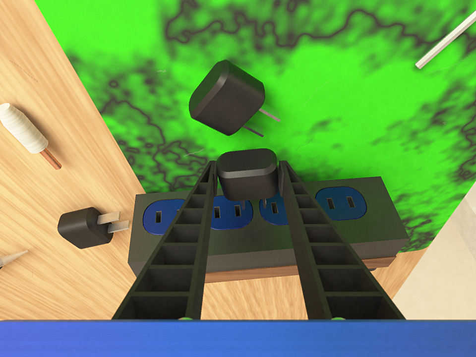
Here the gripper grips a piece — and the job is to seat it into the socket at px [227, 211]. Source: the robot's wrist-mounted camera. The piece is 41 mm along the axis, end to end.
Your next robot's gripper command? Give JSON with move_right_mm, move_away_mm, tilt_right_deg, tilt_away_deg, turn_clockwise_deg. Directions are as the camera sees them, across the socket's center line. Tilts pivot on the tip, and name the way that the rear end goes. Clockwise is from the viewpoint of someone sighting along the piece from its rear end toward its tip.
{"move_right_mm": -16.2, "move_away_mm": -1.1, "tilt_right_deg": 8, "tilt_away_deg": 1, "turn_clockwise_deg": -5}
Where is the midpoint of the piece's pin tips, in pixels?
(254, 204)
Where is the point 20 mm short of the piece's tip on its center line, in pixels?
(250, 185)
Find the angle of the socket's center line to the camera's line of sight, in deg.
33
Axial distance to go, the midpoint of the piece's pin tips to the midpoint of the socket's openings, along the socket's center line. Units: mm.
6.0 mm
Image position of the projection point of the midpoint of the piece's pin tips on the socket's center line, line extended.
(227, 206)
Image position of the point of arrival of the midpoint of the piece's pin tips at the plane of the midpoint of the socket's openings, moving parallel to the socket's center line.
(253, 210)
